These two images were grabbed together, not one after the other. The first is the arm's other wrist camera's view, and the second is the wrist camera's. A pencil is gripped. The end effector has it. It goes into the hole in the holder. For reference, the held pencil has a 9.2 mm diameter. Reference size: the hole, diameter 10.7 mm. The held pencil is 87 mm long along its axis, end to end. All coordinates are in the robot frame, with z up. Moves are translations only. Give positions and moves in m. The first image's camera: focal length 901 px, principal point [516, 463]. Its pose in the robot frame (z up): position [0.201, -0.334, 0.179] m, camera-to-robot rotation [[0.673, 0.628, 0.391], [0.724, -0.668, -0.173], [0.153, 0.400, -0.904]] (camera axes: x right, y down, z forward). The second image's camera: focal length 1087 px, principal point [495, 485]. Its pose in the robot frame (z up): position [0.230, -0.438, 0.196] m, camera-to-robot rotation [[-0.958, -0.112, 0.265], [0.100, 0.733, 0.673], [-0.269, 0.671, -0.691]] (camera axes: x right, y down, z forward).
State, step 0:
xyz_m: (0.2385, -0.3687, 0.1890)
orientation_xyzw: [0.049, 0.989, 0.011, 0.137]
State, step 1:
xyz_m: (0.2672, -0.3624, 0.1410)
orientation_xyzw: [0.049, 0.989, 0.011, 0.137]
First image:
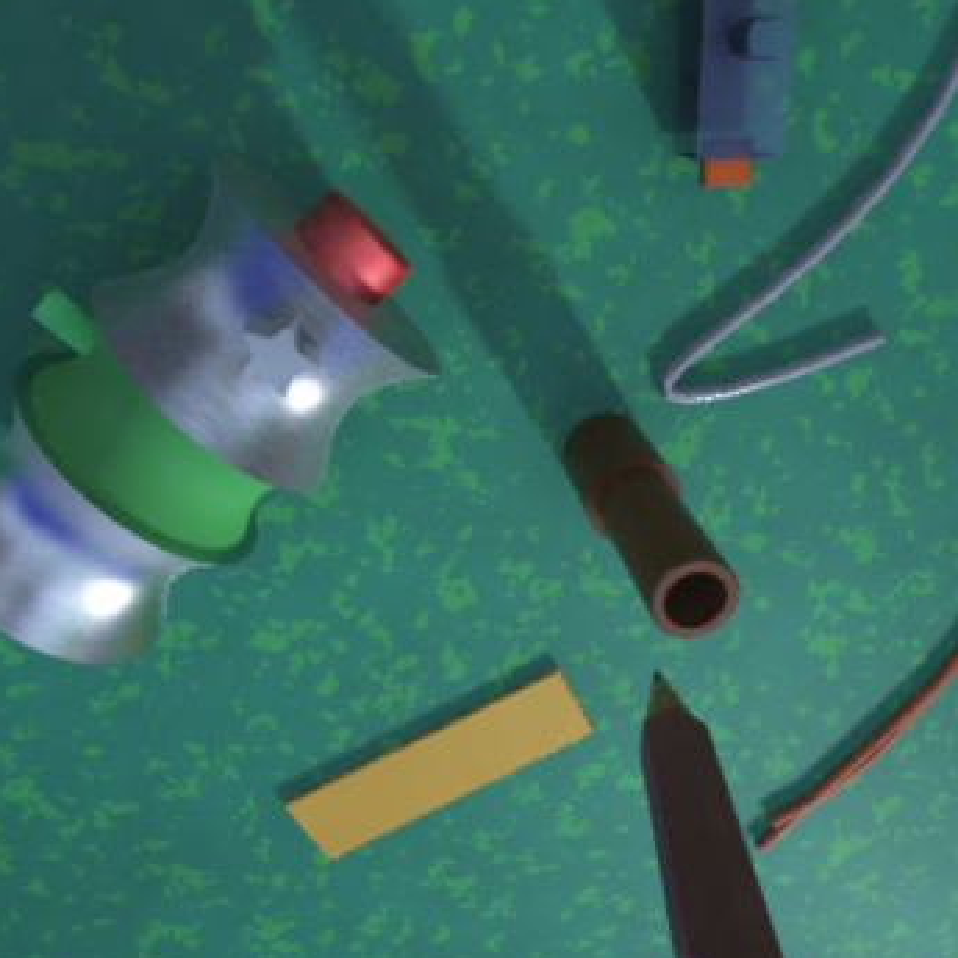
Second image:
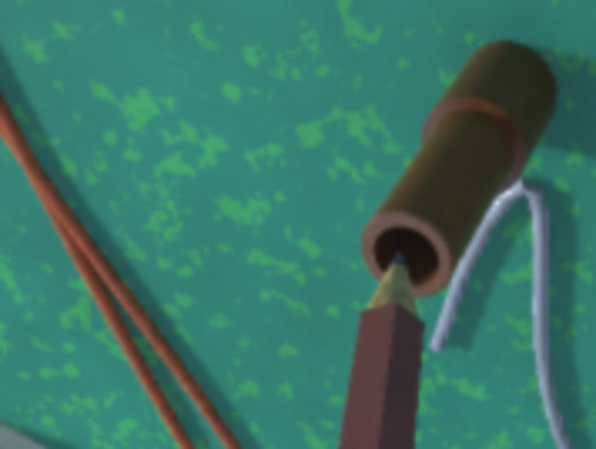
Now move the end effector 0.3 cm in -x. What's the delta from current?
(-0.0030, 0.0000, 0.0000)
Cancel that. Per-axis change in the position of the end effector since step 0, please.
(0.0287, 0.0063, -0.0480)
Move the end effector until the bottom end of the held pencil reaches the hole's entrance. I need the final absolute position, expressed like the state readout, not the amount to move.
(0.2729, -0.3530, 0.1264)
